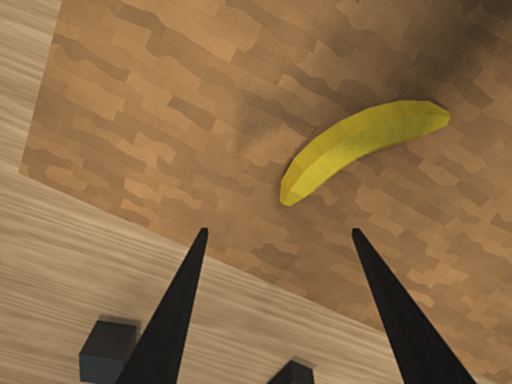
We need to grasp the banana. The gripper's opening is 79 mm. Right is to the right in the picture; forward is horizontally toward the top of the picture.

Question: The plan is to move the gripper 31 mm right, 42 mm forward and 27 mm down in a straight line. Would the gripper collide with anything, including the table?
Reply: No
